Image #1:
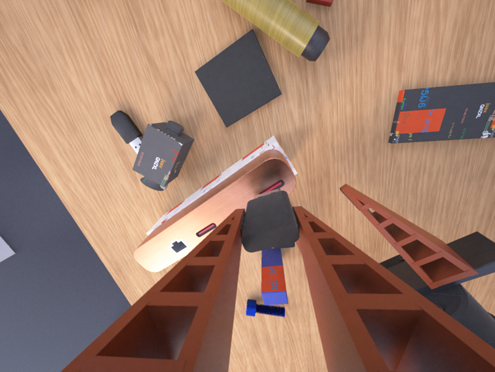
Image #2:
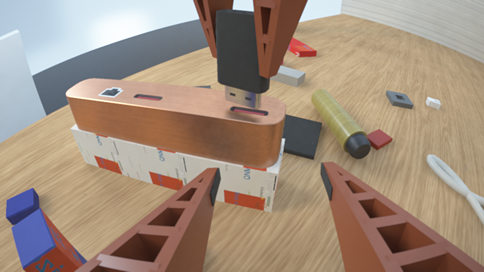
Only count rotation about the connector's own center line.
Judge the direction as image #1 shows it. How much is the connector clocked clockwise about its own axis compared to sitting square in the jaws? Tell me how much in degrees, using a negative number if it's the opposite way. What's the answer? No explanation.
-16
